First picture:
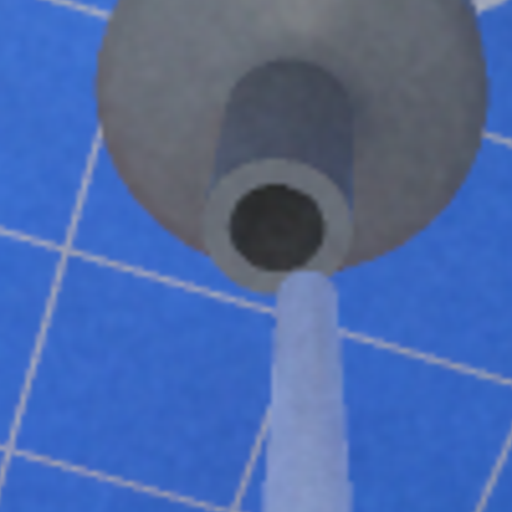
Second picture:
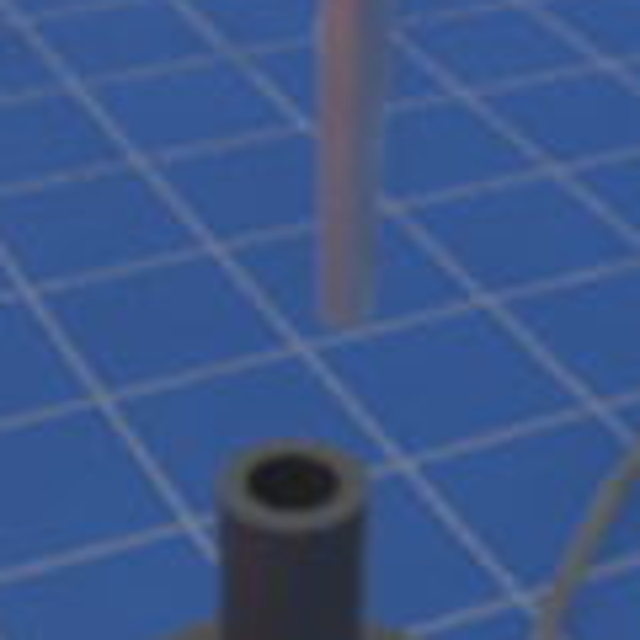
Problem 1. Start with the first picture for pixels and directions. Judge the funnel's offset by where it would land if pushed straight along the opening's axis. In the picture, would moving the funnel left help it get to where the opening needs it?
Yes
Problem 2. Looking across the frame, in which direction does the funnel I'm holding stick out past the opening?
To the right.
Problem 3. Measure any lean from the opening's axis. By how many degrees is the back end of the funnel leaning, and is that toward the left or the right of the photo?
1.9°, toward the right.
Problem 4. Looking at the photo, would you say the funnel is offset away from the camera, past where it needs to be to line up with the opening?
No
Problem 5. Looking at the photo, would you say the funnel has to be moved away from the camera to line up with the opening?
Yes
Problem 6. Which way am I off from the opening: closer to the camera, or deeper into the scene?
Closer to the camera.
